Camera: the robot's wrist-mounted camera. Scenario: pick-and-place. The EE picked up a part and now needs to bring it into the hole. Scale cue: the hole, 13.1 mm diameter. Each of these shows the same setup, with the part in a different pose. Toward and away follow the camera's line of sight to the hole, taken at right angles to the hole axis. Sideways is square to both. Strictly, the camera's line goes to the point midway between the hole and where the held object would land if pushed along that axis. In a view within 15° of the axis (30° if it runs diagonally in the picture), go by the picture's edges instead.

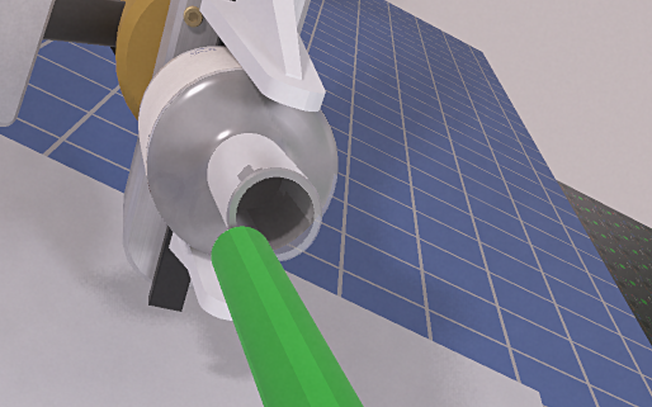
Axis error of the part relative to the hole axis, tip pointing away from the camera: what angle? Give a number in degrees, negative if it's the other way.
-0.1
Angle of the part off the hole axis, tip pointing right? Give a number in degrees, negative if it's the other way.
-0.2
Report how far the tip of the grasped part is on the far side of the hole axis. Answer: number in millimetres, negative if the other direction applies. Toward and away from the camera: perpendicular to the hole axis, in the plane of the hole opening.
2.5
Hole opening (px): (275, 216)
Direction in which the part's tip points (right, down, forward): [-0.24, -0.38, 0.89]

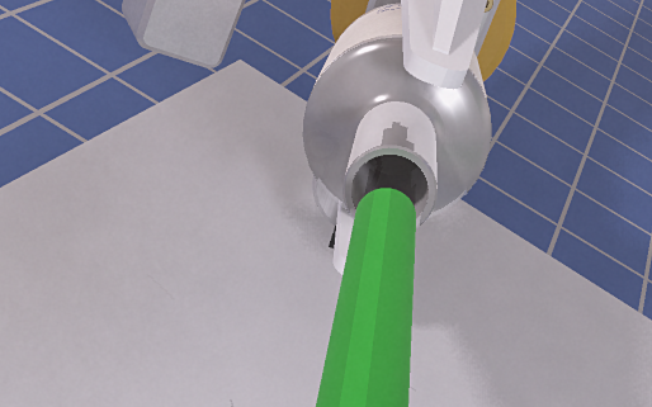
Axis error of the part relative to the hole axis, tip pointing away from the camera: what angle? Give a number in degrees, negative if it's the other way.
-0.7
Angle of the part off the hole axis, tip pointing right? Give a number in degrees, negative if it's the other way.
0.1
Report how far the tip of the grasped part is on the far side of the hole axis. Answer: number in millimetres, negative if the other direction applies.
1.6
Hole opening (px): (389, 192)
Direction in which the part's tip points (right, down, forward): [0.09, -0.48, 0.87]

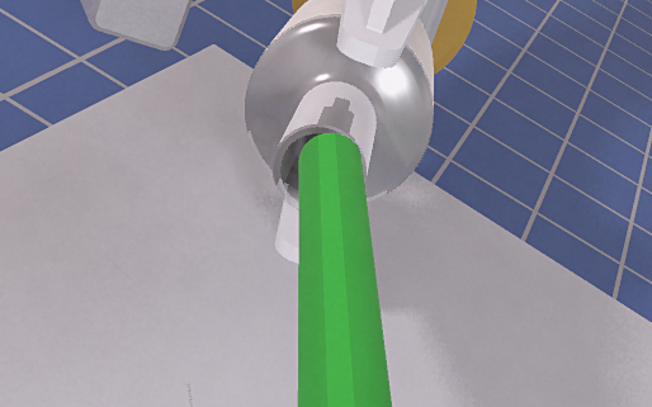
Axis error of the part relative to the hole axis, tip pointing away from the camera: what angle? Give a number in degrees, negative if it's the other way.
-5.3
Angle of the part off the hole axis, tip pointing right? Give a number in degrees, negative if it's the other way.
-9.1
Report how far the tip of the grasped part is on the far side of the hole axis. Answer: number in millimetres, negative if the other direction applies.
-5.2
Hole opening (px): (318, 171)
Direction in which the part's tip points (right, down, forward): [-0.03, -0.59, 0.80]

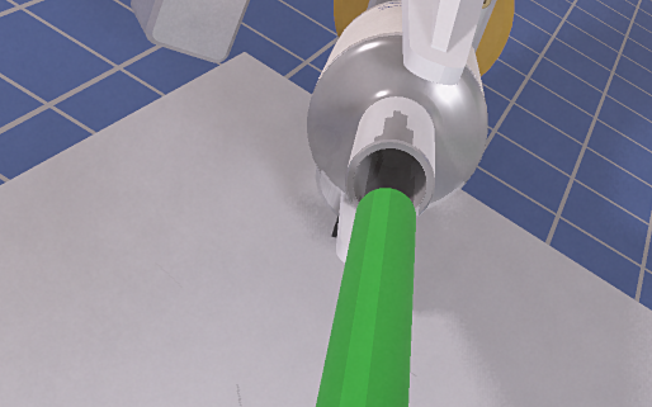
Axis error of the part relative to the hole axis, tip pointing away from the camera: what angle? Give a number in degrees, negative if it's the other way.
0.0
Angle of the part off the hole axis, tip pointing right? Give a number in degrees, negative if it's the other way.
0.0
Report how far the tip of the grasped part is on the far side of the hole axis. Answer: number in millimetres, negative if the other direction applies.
0.0
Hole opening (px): (389, 184)
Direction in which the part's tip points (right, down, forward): [0.09, -0.48, 0.87]

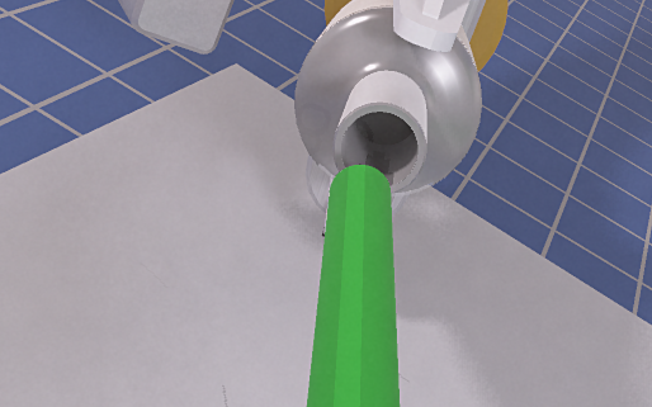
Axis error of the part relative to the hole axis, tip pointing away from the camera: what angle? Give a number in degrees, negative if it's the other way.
-5.2
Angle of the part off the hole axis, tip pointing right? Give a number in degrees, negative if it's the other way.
-4.0
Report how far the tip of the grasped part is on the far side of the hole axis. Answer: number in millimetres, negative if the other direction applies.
4.5
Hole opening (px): (379, 150)
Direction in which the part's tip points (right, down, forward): [0.03, -0.53, 0.85]

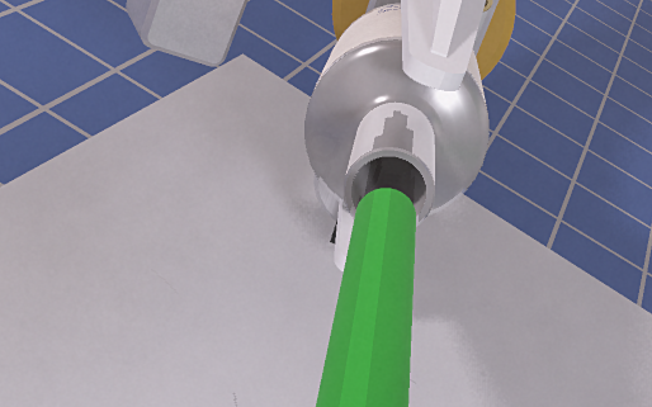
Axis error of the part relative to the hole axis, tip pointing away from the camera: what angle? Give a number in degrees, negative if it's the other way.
0.0
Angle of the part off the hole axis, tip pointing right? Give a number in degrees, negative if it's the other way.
0.0
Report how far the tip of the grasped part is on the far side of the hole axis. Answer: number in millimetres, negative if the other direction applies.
0.0
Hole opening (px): (388, 193)
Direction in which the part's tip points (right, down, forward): [0.09, -0.48, 0.87]

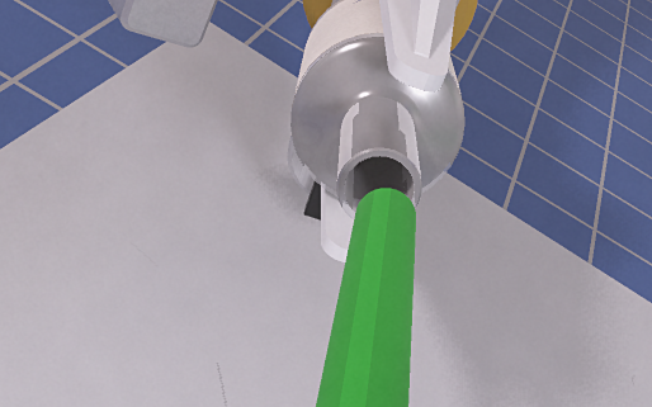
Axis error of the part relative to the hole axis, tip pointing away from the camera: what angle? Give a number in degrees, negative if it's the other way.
3.8
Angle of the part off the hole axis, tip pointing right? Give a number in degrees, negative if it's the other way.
3.4
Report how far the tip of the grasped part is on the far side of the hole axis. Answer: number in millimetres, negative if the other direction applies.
-5.2
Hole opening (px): (379, 189)
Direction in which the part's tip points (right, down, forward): [0.09, -0.48, 0.87]

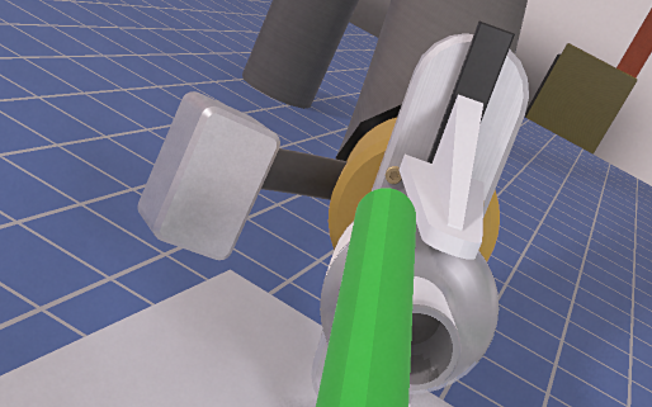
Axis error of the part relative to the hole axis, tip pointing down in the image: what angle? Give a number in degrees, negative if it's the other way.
-15.2
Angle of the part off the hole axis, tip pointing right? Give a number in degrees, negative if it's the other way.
2.8
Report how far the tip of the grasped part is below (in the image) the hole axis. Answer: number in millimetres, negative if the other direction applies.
-24.1
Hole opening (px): (415, 349)
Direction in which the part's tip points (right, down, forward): [0.09, -0.48, 0.87]
